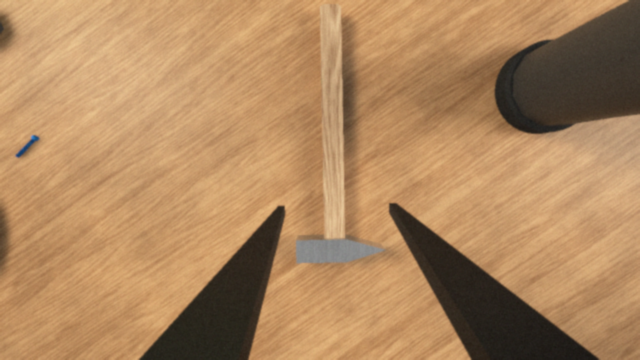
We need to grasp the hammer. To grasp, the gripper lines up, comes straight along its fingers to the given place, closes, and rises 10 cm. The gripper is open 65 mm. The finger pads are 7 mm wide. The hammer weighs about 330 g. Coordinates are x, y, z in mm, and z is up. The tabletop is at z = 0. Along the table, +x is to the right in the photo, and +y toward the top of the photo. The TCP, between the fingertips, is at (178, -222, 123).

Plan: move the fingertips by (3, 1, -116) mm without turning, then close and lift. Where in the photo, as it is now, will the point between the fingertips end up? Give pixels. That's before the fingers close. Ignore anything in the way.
(333, 191)

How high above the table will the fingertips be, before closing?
7 mm

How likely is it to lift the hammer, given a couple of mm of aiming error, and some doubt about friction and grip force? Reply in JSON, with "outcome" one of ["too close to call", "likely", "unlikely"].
{"outcome": "likely"}

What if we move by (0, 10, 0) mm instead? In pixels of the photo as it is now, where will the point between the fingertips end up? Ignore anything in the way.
(337, 192)

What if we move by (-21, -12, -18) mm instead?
(304, 221)

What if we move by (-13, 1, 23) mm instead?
(315, 211)

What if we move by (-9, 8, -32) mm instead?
(322, 191)

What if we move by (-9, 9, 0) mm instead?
(321, 194)

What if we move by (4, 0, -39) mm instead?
(339, 201)

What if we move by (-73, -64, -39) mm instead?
(239, 283)

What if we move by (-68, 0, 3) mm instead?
(226, 209)
